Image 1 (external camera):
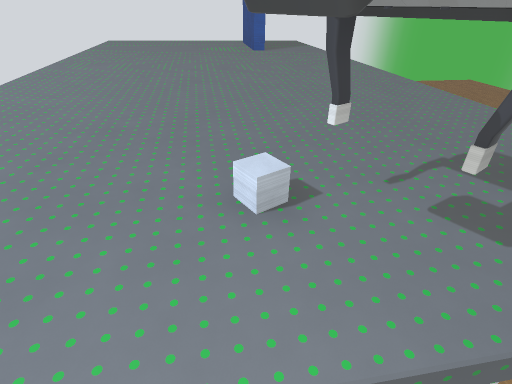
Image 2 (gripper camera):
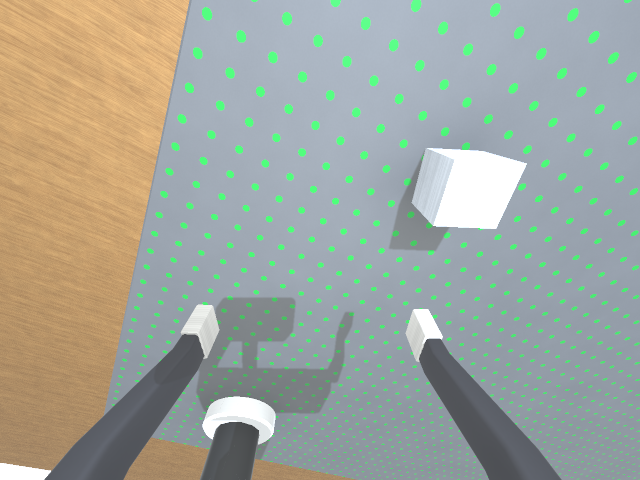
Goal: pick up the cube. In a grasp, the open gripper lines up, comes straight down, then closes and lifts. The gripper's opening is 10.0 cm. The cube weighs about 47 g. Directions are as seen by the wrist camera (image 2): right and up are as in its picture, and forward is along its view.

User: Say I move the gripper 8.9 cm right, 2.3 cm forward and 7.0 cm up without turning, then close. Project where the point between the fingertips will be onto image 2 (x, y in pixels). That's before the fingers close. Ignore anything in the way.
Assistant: [457, 194]

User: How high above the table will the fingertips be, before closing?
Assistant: 2.0 cm

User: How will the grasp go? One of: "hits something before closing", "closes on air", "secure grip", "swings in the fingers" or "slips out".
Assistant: secure grip

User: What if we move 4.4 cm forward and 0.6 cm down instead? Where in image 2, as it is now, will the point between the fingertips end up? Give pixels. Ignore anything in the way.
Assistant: [315, 307]

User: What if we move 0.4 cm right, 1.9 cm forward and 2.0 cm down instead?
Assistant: [320, 342]

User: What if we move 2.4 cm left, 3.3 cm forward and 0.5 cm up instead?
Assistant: [278, 296]
